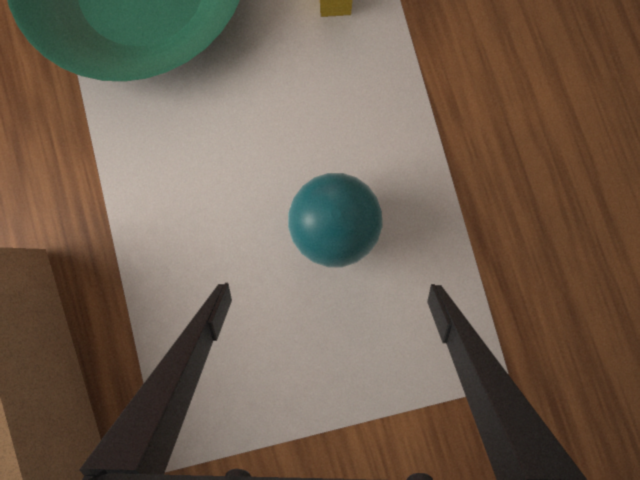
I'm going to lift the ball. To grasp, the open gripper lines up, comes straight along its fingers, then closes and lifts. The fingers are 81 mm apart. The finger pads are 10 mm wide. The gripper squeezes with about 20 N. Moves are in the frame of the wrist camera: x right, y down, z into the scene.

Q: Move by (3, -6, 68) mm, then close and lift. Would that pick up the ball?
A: No
